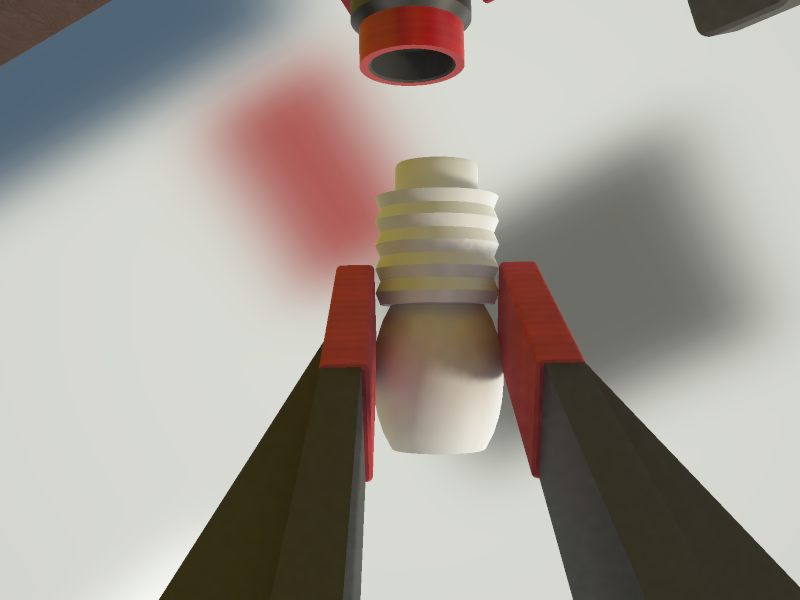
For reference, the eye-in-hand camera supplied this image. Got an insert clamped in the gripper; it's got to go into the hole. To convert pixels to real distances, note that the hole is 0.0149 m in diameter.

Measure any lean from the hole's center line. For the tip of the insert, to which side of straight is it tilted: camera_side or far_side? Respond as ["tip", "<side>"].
["tip", "camera_side"]

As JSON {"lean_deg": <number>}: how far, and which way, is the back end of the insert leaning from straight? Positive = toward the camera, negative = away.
{"lean_deg": -4.3}

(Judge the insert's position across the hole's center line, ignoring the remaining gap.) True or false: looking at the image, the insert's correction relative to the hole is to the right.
False

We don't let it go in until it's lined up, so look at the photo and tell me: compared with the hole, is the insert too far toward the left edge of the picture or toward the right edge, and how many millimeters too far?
Toward the right edge, 3.9 mm

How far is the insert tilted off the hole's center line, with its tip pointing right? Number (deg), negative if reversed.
1.0

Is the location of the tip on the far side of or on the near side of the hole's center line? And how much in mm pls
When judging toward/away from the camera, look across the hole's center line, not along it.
0.3 mm to the far side

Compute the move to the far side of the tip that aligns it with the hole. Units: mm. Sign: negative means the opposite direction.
-0.3
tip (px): [436, 164]
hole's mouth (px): [412, 66]
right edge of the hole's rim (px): [453, 65]
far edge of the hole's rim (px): [412, 82]
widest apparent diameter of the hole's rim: 83 px
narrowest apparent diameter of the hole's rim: 32 px
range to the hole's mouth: 16.2 cm
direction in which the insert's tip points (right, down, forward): [-0.01, -1.00, 0.05]
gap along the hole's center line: 18.2 mm
